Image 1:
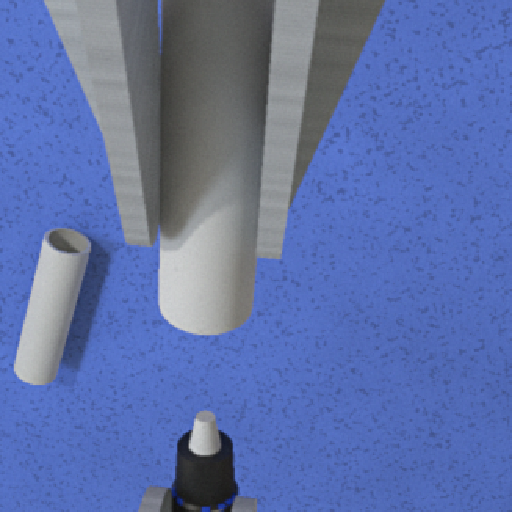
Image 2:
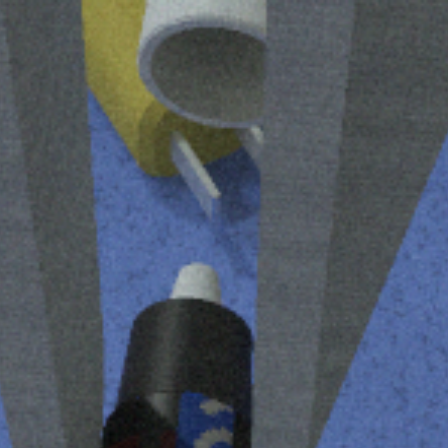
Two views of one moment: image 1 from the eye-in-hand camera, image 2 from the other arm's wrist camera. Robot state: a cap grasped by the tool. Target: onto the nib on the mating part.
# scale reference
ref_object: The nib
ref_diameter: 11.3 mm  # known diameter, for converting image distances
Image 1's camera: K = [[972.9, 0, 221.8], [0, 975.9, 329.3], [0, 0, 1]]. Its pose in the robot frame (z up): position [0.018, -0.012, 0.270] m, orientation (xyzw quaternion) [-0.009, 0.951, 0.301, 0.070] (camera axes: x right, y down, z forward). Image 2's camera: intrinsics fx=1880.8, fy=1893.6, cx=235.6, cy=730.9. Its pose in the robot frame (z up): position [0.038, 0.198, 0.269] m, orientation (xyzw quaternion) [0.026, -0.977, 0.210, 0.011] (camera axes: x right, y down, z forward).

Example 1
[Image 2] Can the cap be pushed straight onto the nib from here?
Not yet. Swing the cap's rear end 3° left and 9° away from the camera, pivoting on its leading end. Then push it straight on.
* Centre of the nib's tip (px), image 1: (205, 416)
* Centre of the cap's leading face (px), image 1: (205, 304)
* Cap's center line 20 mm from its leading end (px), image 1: (210, 202)
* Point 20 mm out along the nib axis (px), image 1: (205, 320)
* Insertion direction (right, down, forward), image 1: [-0.01, 0.84, 0.54]
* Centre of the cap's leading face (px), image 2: (220, 76)
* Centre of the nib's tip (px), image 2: (198, 277)
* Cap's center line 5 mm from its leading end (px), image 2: (228, 29)
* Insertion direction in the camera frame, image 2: [-0.08, 0.89, -0.46]
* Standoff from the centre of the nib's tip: 22.9 mm
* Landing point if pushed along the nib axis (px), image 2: (198, 277)
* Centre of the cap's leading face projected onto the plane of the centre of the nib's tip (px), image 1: (205, 416)
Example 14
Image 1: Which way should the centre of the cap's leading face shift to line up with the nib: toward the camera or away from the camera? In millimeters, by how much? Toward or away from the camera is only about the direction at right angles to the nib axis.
0.0 mm
